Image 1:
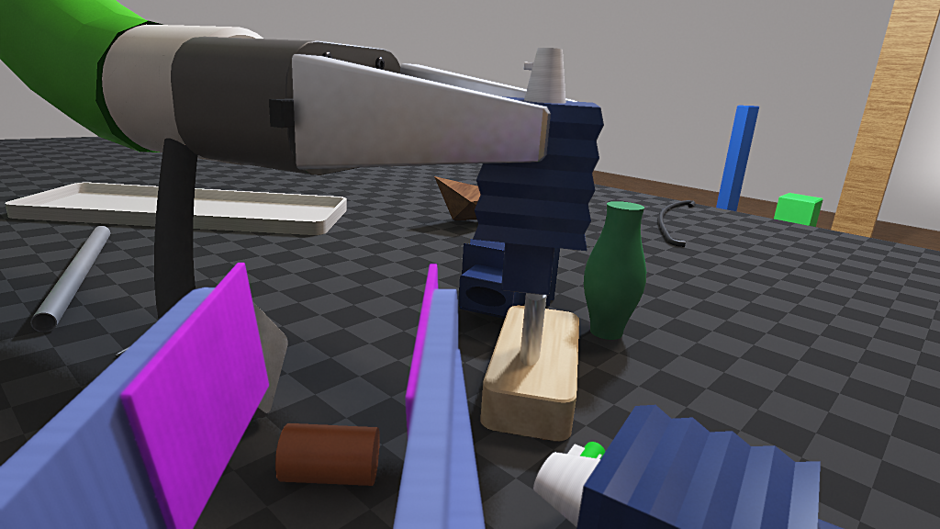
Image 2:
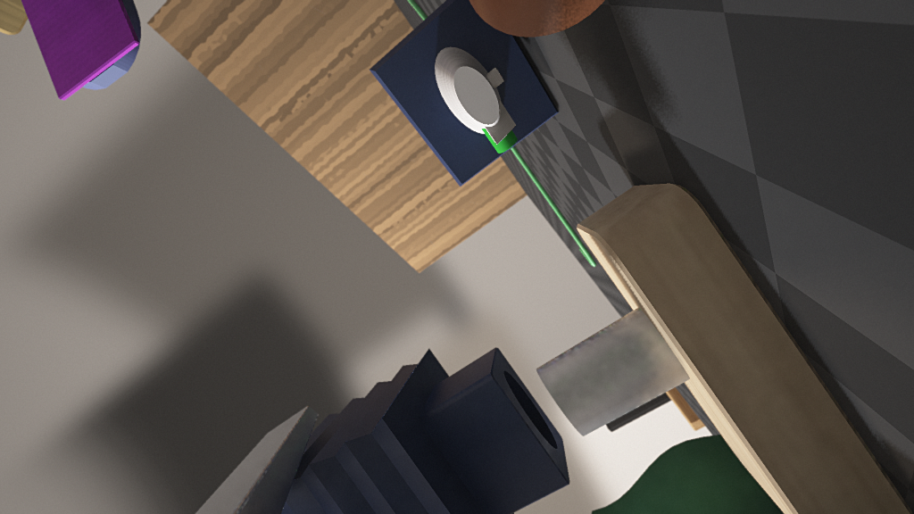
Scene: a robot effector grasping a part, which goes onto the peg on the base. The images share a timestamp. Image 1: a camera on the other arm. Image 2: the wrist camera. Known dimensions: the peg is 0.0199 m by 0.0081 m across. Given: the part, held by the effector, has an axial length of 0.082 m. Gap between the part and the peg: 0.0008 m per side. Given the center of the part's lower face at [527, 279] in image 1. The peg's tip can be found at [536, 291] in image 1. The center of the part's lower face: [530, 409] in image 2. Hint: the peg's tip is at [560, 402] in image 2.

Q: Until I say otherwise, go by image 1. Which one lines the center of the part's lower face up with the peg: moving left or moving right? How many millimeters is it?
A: Right, 4.0 mm

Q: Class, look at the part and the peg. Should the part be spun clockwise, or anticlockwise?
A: clockwise

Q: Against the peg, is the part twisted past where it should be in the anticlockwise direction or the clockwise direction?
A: anticlockwise

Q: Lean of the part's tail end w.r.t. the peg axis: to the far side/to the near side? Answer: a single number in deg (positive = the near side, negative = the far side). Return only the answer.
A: 0

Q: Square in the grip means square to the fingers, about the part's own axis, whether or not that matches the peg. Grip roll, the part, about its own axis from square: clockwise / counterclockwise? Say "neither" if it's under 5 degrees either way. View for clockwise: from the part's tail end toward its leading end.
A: Counterclockwise

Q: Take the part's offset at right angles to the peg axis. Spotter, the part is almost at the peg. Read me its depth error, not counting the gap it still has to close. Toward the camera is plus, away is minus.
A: +3.8 mm

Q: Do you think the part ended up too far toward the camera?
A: Yes
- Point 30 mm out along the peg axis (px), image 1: [544, 216]
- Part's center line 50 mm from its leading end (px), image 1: [540, 146]
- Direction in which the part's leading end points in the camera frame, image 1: [-0.06, 0.94, 0.32]
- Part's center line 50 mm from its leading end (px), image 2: [370, 501]
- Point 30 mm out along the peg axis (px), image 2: [460, 459]
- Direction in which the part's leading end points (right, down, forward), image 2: [0.80, -0.57, -0.21]
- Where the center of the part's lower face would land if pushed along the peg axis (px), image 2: [551, 397]
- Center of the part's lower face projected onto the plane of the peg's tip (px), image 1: [526, 293]

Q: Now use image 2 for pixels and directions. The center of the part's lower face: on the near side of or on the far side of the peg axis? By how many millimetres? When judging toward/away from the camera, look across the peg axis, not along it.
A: Near side, 5.2 mm

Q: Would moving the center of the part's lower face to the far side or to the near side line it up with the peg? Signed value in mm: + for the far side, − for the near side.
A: 5.2

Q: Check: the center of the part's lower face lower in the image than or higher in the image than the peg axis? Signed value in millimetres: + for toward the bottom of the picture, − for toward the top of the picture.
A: -1.9
